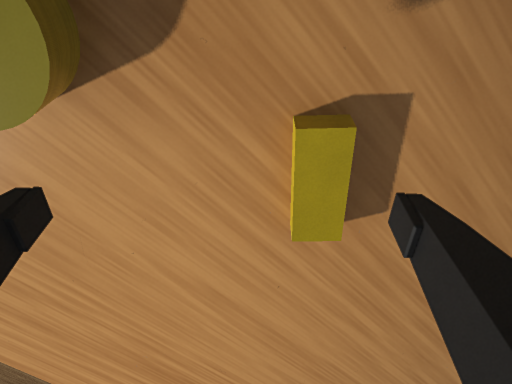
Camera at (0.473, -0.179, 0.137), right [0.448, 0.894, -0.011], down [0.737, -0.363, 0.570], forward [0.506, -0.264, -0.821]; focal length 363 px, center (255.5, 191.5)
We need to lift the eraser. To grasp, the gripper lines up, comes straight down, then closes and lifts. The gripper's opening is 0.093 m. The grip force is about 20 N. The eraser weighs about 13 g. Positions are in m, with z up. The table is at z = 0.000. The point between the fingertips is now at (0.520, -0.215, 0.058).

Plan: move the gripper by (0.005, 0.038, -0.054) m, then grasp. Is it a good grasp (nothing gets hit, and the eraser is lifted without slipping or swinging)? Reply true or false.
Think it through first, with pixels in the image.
Open fingertips: (203, 90) and (452, 94)
Their height above the table: 0.004 m
Way in: clear.
Between the pads: nothing. They close 0.005 m to the side of it.
Answer: false

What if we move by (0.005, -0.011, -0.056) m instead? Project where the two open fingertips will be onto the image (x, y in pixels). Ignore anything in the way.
(102, 140) and (327, 144)
